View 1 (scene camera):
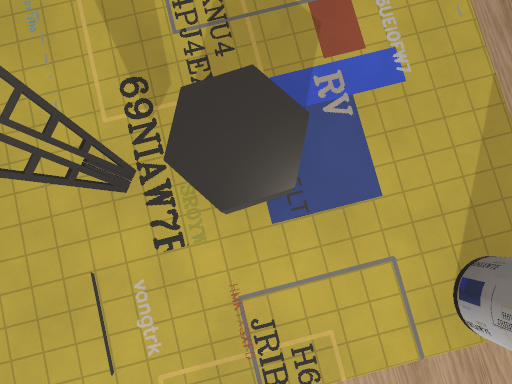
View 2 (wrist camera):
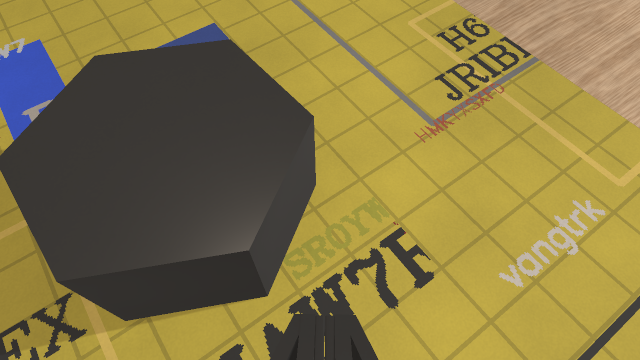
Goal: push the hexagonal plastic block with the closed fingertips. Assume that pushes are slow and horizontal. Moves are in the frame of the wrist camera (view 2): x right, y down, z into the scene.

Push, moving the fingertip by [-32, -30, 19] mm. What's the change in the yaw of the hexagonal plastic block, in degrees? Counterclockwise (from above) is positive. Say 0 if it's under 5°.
0

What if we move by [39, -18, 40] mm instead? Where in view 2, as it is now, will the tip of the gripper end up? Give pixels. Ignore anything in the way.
[440, 232]

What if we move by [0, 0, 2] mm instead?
[324, 328]

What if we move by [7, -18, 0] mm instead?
[354, 253]

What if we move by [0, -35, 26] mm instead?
[323, 183]
